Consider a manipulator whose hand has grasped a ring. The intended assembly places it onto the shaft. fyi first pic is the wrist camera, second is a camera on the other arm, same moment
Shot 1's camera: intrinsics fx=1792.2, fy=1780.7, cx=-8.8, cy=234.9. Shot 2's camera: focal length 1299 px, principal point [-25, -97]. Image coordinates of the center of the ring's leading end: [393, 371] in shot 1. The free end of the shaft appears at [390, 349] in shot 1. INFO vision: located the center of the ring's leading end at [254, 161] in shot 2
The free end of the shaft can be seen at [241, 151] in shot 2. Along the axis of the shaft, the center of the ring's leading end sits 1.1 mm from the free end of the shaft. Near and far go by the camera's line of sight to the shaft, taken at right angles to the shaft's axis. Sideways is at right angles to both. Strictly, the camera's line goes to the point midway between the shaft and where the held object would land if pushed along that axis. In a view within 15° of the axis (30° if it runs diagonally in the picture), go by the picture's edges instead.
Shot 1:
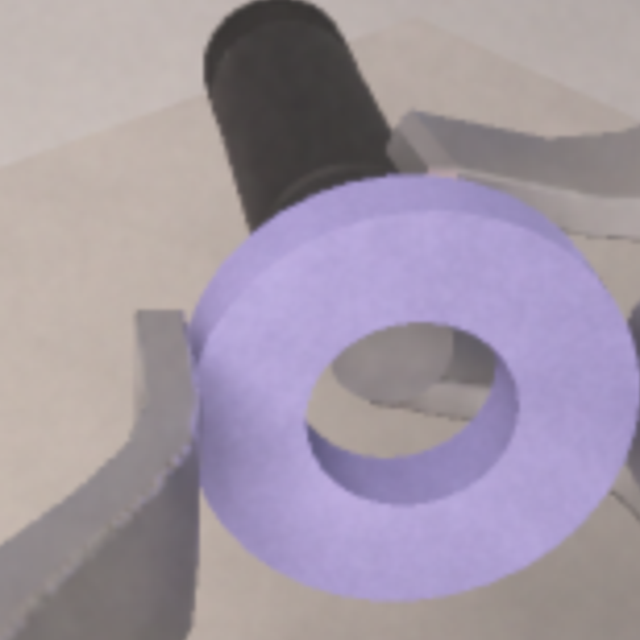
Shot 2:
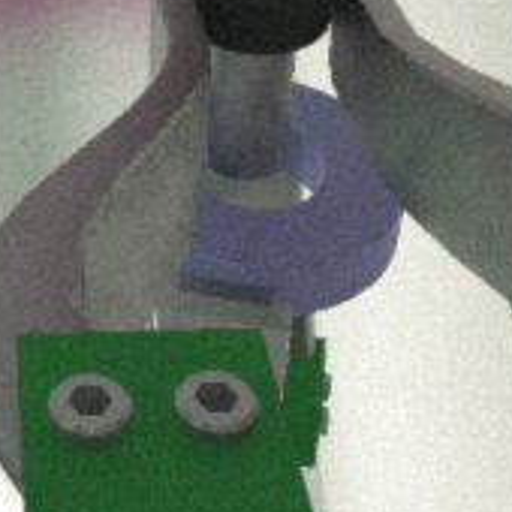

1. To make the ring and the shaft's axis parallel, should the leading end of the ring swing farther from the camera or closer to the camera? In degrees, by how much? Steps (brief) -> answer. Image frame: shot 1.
If it were straight, the ring would be seen about 31° from end-on
It's seen about 31° from end-on
Its rear end leans 31 - 31 = 0°
=> 0°

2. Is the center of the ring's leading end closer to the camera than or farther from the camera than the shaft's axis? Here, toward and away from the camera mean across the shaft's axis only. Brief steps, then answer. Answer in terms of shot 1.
Shot 1: leading end at [393, 371], shaft at [390, 349]
Shot 2: leading end at [254, 161], shaft at [241, 151]
Let g be the gap along the axis, d the offset away from shot 1's camera, and s the offset to the right in shot 1
s ≈ -0.5 mm
In shot 1 it looks 2.0 mm out along the axis: 0.5 g + 0.87 d = 2.0
In shot 2 it looks 1.0 mm out along the axis: 0.77 g + 0.27 d + 0.58 s = 1.0
Solving: g = 1.1 mm, d = 1.7 mm
=> Farther
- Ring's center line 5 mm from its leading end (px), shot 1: [404, 397]
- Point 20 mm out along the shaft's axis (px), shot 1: [436, 460]
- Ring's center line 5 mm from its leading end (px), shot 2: [251, 188]
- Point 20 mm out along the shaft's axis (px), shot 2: [232, 259]
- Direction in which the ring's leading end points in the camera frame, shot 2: [-0.03, -0.87, -0.49]
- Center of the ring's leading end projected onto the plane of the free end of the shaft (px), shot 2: [254, 154]
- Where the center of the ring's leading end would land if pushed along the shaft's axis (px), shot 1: [391, 365]
